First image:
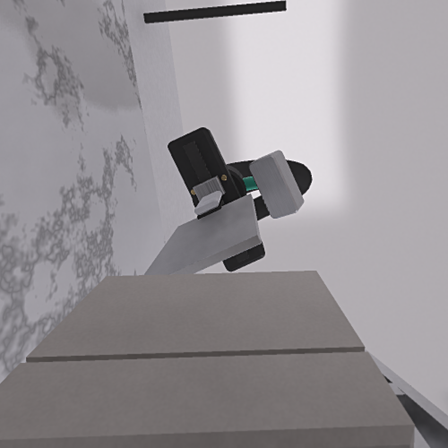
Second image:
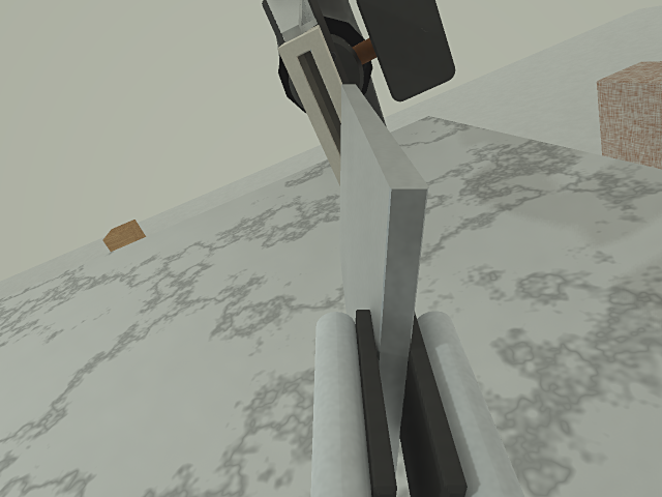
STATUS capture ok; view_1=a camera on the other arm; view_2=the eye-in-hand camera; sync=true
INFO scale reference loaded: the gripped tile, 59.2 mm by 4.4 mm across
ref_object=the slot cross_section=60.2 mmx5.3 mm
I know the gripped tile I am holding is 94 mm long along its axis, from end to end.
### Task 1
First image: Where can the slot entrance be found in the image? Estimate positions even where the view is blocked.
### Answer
[212, 295]
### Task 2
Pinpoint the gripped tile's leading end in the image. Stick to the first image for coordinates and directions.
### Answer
[196, 267]
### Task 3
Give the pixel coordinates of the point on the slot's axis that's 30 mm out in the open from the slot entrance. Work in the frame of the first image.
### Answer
[217, 261]
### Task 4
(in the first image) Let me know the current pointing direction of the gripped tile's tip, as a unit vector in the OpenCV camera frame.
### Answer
[0.00, 0.11, -0.99]
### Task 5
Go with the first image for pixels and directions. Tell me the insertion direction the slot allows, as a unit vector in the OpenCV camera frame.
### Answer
[0.02, 0.08, -1.00]
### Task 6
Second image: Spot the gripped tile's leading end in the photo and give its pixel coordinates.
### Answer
[346, 176]
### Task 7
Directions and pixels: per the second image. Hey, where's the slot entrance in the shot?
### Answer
[337, 131]
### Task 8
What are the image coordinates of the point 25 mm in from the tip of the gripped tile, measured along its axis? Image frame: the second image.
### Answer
[352, 203]
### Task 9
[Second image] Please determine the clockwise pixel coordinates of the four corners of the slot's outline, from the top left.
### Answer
[297, 56], [310, 50], [371, 194], [359, 199]
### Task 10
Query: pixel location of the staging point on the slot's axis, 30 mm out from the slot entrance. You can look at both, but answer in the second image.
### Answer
[340, 154]
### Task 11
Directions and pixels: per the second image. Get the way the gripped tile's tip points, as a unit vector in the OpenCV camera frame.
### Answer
[-0.04, -0.46, 0.89]
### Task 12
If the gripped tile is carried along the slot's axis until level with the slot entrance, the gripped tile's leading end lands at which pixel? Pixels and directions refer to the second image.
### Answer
[343, 153]
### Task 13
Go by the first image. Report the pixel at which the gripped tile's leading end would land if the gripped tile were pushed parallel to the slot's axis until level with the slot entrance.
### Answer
[186, 299]
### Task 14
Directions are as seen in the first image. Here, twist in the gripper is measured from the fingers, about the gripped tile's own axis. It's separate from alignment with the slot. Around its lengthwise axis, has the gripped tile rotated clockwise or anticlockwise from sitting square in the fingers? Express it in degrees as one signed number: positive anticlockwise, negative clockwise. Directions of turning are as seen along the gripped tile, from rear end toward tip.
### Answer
0
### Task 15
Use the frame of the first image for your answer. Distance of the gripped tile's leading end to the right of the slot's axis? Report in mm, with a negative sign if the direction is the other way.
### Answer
-8.3
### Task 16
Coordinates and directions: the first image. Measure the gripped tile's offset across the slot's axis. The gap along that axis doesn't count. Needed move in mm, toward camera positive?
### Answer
3.4 mm
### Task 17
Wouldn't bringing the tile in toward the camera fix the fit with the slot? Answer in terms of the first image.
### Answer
Yes
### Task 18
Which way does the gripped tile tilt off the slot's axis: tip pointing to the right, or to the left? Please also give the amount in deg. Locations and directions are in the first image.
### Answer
1 degree left
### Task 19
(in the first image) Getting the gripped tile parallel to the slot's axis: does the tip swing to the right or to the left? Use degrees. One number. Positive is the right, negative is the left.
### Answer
1
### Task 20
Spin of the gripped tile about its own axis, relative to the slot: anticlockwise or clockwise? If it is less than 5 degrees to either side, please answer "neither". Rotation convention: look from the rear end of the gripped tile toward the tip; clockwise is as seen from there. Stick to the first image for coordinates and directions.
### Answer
clockwise
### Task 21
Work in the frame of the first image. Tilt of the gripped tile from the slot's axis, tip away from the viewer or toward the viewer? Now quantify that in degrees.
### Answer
2 degrees away
